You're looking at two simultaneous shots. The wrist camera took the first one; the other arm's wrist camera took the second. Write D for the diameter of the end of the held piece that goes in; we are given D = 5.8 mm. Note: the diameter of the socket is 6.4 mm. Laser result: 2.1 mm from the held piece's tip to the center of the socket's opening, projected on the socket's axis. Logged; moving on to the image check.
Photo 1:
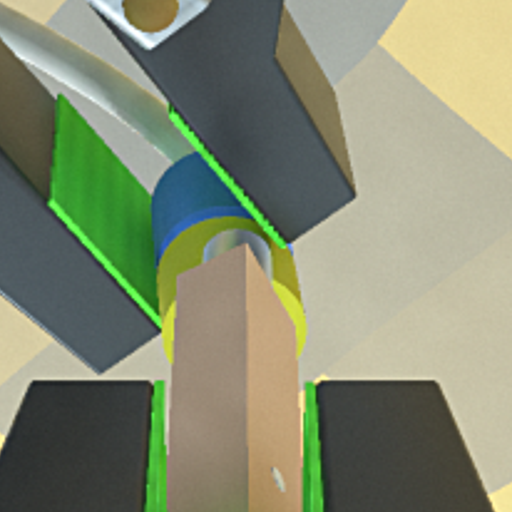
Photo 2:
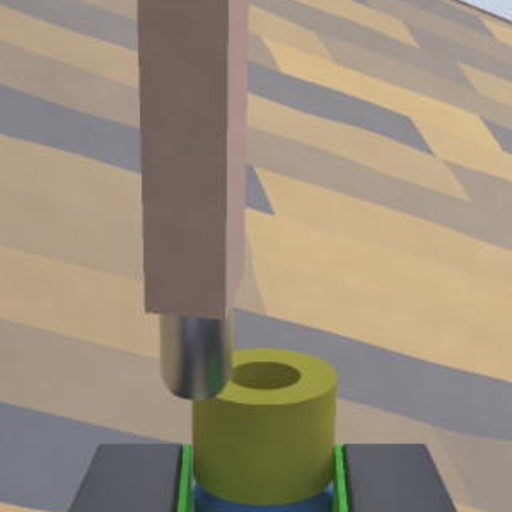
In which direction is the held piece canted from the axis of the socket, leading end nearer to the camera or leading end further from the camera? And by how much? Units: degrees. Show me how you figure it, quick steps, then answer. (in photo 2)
If it were straight, the held piece would be seen about 67° from end-on
It's seen about 60° from end-on
Its rear end leans 67 - 60 = 7° nearer to the camera, so its leading end points further from the camera
Answer: 7° further

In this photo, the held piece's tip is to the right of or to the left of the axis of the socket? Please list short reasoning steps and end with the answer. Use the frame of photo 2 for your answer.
Leading end at (196, 385), socket at (264, 375)
Gap along the axis ≈ 2.1 mm
Pushed straight in, it lands at (196, 409)
Its miss has a component of 68.0 px to the left
Scale that way ≈ 11.91 px/mm
Offset = 68.0 / 11.91 = 5.7 mm
Answer: Left

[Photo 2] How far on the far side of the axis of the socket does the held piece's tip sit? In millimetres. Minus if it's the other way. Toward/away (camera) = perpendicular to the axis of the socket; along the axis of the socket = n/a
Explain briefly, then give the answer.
Photo 2: leading end at (196, 385), socket at (264, 375)
Photo 1: leading end at (236, 254), socket at (234, 333)
Let g be the gap along the axis, d the offset away from photo 2's camera, and s the offset to the right in photo 2
s ≈ -5.7 mm
In photo 2 it looks -0.9 mm out along the axis: 0.92 g + 0.39 d + 0.01 s = -0.9
In photo 1 it looks 1.1 mm across the axis (right is positive): 0.52 d - 0.85 s = 1.1
Solving: g = 2.1 mm, d = -7.2 mm
Answer: -7.2

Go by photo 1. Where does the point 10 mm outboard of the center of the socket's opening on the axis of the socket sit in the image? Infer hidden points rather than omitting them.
(243, 400)

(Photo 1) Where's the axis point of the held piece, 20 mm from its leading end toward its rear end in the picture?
(236, 373)

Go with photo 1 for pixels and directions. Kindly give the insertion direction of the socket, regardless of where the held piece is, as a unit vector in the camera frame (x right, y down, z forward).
[-0.08, -0.60, 0.80]

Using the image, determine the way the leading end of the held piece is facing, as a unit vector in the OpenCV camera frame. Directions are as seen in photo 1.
[0.00, -0.53, 0.85]

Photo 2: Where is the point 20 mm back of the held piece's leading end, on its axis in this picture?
(195, 148)

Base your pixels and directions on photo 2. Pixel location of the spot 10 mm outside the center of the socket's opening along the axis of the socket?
(265, 264)

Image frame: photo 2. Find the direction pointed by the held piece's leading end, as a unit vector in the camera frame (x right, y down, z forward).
[-0.02, 0.84, 0.54]

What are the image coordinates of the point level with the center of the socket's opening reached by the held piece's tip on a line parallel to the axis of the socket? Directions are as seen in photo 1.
(234, 241)

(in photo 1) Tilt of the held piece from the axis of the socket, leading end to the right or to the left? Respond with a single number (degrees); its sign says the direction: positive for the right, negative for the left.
4

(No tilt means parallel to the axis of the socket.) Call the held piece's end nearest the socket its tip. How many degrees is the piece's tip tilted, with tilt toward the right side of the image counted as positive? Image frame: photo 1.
4°
